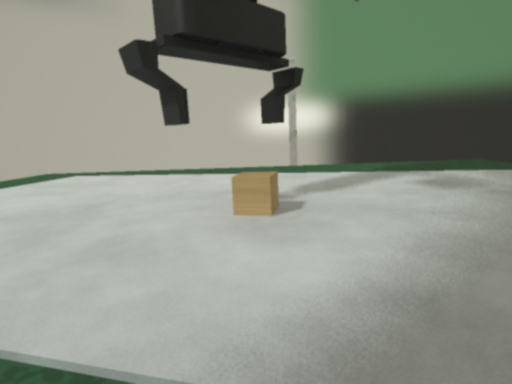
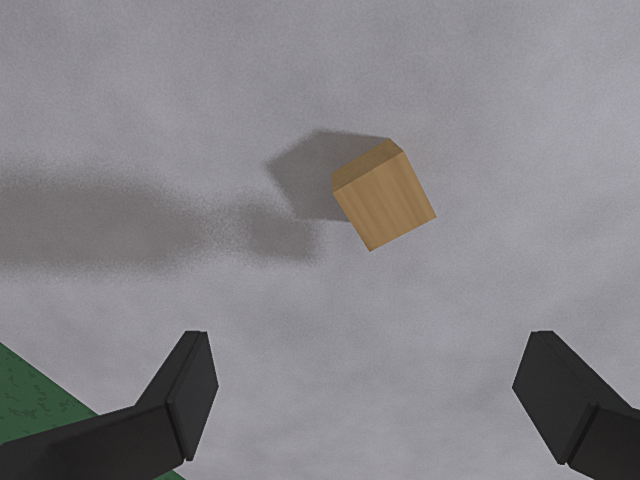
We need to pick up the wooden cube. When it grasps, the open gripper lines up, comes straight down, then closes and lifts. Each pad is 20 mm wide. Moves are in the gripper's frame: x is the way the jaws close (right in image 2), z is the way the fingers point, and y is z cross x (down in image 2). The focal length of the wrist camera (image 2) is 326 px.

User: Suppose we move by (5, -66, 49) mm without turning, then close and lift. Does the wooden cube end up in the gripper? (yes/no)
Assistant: no

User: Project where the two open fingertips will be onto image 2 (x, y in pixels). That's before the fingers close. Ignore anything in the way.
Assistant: (243, 87) and (504, 83)

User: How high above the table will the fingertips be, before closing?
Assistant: 9 mm

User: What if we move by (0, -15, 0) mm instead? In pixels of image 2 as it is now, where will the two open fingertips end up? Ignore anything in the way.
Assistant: (204, 316) and (535, 316)

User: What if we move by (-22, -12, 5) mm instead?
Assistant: (131, 311) and (437, 310)
